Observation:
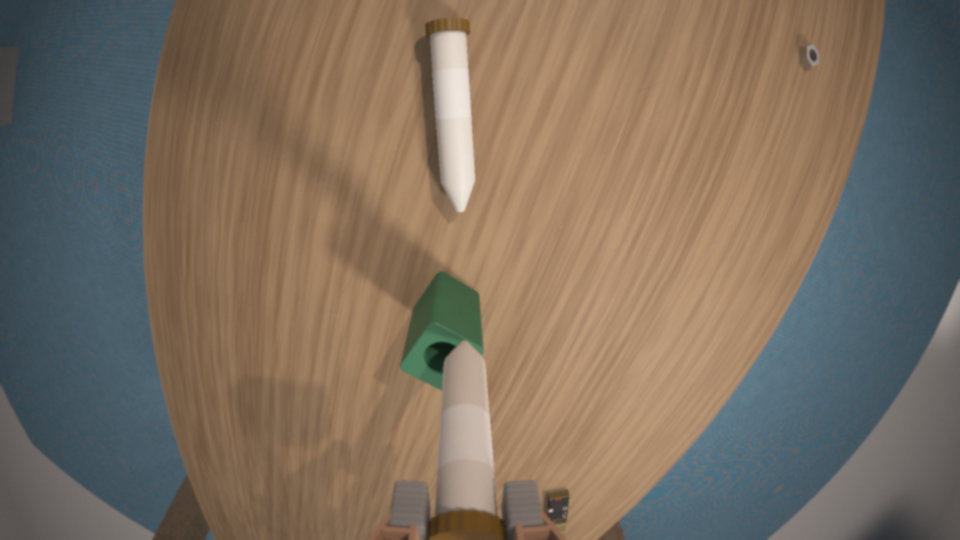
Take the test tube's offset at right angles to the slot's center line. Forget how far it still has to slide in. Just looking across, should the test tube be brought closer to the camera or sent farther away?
farther away
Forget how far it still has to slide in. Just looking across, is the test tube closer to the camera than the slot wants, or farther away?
closer
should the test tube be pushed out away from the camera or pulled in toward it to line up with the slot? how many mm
pushed out away from the camera, 12 mm
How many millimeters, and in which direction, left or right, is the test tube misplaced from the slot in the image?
11 mm, right
